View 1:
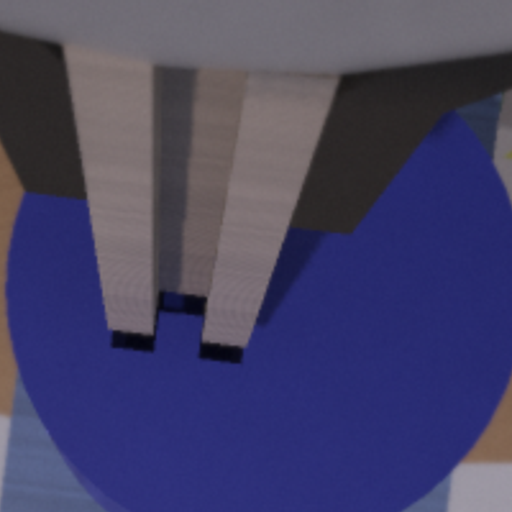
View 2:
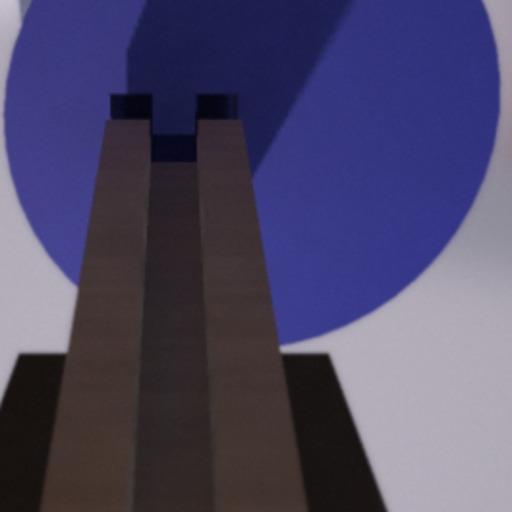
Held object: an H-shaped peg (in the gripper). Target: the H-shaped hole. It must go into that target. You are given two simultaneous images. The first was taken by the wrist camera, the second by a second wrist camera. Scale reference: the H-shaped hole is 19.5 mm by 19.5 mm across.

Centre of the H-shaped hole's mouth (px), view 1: [184, 290]
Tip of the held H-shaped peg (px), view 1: [186, 269]
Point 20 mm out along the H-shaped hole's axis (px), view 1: [188, 247]
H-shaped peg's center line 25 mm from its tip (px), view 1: [192, 206]
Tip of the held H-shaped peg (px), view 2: [173, 183]
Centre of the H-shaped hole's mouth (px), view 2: [174, 156]
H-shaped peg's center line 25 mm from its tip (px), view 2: [173, 265]
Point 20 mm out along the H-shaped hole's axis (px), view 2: [174, 212]
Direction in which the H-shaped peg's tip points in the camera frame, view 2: [0.00, -0.63, 0.78]
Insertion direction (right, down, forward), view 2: [0.00, -0.63, 0.78]
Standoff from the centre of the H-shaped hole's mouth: 10.5 mm
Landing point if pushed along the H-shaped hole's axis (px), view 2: [173, 156]
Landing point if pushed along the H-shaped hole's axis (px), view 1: [184, 289]

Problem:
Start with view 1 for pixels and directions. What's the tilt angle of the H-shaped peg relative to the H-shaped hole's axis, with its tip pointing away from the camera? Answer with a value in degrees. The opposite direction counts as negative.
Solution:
0

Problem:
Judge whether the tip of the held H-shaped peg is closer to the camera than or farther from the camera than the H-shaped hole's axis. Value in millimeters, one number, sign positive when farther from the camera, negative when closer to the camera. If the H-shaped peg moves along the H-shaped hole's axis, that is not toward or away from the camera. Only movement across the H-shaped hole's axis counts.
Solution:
0.0
